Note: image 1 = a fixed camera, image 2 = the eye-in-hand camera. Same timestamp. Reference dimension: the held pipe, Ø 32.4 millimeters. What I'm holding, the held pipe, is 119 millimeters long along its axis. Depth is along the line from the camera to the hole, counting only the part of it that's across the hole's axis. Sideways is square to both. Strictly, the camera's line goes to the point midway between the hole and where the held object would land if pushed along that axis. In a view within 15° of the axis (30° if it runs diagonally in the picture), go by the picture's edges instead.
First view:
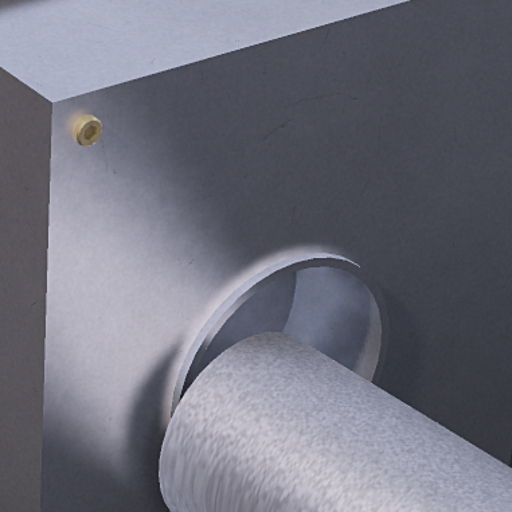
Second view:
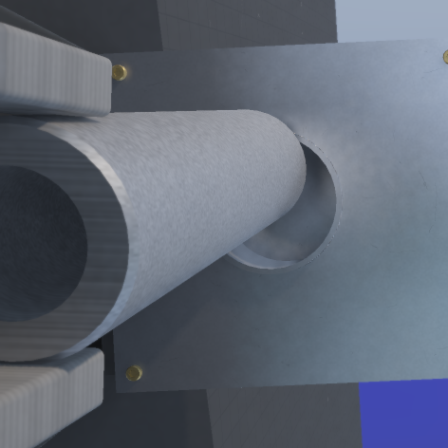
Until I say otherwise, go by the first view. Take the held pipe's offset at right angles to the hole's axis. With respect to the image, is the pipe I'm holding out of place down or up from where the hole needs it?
down
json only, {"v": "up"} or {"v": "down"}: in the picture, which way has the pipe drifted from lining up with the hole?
{"v": "down"}
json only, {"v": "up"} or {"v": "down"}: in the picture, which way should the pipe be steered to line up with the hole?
{"v": "up"}
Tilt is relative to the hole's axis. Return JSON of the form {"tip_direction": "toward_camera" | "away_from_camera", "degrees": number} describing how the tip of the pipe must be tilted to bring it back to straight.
{"tip_direction": "away_from_camera", "degrees": 3}
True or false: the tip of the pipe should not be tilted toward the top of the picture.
False
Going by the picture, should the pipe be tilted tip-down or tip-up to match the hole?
tip-up
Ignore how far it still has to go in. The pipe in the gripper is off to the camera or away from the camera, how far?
To the camera, 2.9 mm.
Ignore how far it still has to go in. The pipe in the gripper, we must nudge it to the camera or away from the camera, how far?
Away from the camera, 2.9 mm.
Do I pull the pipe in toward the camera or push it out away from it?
Push it out away from the camera, 2.9 mm.
